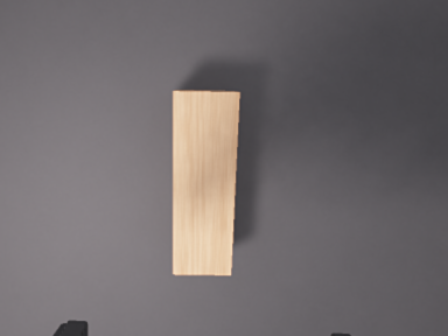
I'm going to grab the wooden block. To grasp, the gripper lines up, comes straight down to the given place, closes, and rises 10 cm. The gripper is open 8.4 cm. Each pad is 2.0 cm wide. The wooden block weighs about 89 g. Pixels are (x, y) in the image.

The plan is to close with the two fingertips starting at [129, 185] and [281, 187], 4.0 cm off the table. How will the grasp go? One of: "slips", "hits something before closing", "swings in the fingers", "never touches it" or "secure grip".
secure grip
